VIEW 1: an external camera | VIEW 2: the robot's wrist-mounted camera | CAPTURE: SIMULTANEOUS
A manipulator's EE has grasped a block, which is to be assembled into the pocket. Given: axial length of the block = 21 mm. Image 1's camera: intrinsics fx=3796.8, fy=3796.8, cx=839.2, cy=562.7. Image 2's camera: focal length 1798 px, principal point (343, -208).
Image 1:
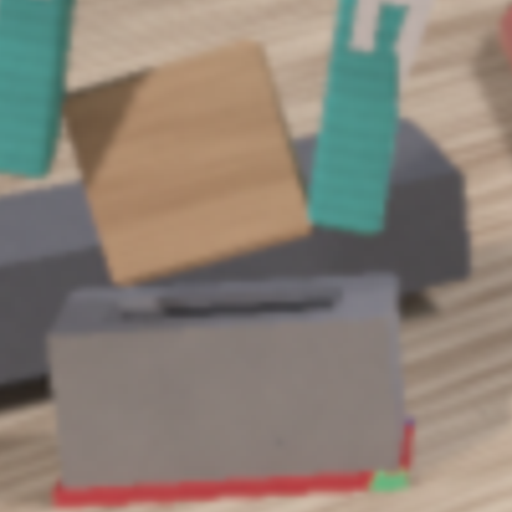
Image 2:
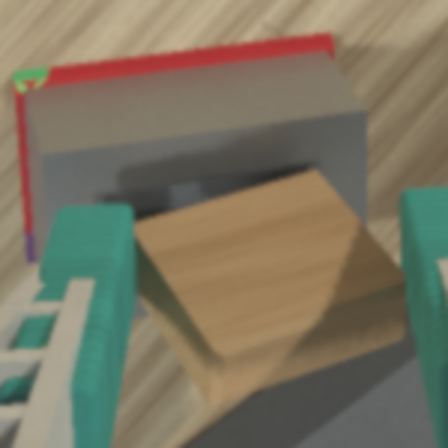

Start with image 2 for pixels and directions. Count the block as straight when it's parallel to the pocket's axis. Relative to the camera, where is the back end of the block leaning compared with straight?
Away from the camera
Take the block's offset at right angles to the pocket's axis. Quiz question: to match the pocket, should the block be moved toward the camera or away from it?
Away from it
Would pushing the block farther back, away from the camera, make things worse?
No
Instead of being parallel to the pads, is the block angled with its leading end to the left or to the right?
left
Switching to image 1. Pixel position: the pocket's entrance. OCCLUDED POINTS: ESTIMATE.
(225, 304)
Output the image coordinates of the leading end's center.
(219, 259)
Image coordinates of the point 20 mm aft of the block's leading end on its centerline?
(161, 71)
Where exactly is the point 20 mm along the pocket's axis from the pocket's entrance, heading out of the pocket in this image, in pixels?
(208, 114)
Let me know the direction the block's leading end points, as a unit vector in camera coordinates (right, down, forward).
[0.28, 0.95, 0.14]
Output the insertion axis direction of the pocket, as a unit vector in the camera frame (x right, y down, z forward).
[0.04, 0.95, 0.30]
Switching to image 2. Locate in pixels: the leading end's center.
(220, 220)
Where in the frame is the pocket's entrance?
(211, 220)
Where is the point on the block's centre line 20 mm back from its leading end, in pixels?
(312, 343)
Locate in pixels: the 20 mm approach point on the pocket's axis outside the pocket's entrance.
(254, 320)
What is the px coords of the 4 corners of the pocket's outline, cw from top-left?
(104, 200), (312, 169), (313, 239), (108, 271)
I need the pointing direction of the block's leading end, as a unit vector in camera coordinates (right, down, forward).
[-0.48, -0.39, 0.78]
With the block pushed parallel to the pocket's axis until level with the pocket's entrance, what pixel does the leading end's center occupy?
(209, 195)
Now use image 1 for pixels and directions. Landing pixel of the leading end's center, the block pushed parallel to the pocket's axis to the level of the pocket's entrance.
(224, 310)
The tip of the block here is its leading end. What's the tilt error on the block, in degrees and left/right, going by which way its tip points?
12° right
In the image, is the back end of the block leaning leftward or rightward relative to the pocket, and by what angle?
Leftward, 12°
